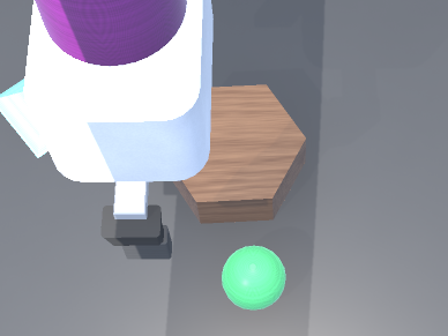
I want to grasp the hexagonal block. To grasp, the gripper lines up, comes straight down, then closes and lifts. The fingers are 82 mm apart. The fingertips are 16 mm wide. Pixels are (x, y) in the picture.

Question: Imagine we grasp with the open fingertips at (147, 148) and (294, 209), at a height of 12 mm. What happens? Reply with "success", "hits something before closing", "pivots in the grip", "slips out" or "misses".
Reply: success
